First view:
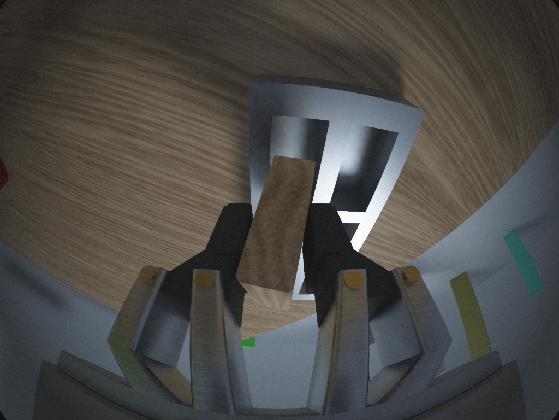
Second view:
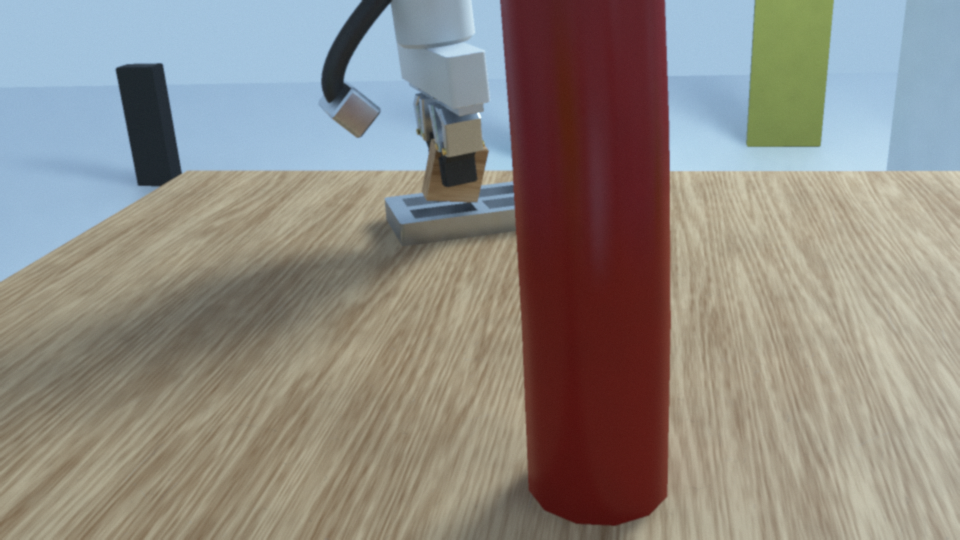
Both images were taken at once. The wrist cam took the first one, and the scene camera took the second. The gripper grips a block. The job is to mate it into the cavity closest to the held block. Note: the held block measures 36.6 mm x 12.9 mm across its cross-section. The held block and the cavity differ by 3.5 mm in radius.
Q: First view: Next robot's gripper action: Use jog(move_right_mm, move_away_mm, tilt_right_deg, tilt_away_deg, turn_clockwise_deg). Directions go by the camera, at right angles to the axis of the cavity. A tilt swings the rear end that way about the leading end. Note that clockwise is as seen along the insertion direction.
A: jog(0.9, -4.4, 13, -10, 4)
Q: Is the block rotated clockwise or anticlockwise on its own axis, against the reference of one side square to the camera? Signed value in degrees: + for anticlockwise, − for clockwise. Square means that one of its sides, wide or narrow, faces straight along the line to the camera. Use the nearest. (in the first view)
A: 6
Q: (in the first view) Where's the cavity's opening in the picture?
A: [294, 169]
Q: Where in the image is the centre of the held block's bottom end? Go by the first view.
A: [293, 192]
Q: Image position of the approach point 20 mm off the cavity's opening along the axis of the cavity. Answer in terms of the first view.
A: [297, 205]
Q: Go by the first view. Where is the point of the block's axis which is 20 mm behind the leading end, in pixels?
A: [282, 239]
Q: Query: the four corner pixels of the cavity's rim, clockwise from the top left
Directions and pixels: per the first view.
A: [271, 115], [329, 120], [310, 209], [267, 207]
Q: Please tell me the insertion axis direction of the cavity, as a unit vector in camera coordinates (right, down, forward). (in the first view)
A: [0.00, -0.72, 0.70]
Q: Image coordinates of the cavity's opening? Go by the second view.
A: [443, 210]
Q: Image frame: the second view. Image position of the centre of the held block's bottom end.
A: [449, 198]
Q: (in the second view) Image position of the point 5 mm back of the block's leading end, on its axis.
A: [450, 191]
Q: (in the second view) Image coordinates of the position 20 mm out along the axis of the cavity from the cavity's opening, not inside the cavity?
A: [441, 182]
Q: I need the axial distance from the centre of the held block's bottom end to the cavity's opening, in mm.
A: 8.2
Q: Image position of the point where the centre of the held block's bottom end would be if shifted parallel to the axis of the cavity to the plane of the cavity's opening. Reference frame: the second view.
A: [450, 209]
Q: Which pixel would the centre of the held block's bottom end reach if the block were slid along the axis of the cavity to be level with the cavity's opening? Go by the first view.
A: [292, 178]
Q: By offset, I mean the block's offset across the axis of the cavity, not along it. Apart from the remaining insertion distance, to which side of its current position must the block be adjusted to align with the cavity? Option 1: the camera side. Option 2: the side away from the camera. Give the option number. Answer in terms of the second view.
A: 1
